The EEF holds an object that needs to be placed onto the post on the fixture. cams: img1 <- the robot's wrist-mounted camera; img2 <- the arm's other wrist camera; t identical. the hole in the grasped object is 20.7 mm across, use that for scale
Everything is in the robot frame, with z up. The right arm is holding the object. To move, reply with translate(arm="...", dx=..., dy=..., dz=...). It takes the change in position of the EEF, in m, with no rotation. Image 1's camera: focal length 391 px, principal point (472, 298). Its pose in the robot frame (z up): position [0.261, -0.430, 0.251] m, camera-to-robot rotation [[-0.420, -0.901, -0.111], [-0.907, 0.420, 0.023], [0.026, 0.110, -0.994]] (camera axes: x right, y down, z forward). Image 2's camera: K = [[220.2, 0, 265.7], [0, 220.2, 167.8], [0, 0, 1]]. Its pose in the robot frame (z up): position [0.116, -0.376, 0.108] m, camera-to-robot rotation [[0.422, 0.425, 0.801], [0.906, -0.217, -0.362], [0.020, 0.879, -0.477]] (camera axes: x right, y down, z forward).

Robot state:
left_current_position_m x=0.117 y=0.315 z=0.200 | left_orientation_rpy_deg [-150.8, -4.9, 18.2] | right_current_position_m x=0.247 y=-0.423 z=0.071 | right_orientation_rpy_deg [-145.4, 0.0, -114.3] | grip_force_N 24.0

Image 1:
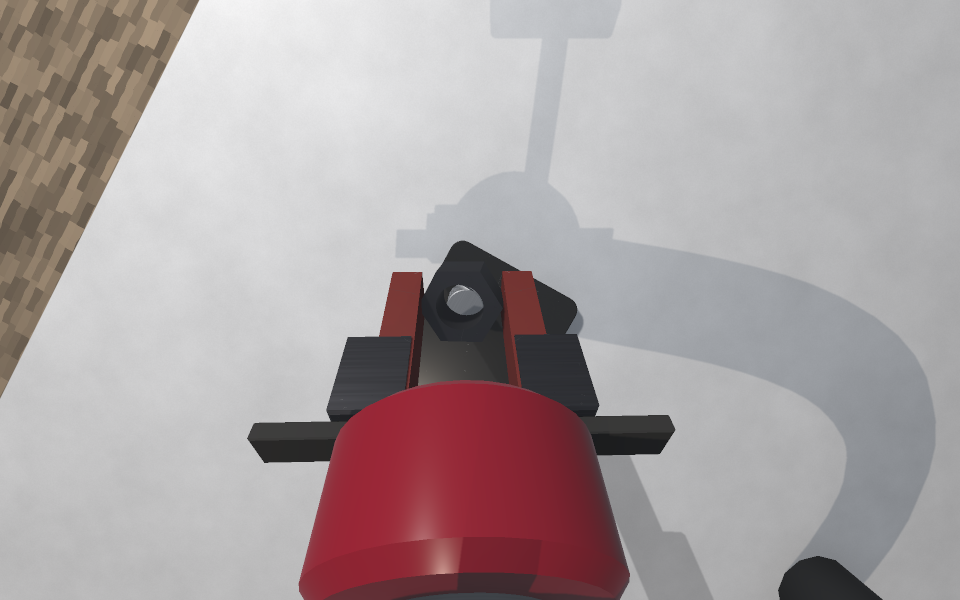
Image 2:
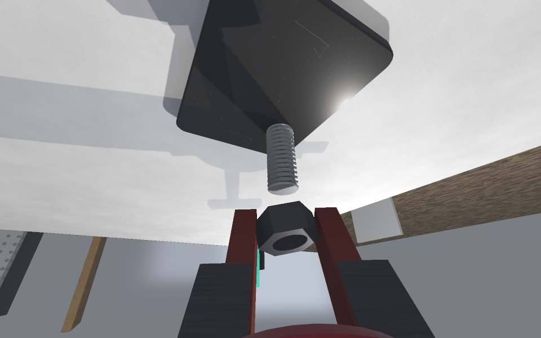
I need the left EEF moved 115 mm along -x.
translate(arm="left", dx=-0.115, dy=0.000, dz=0.000)
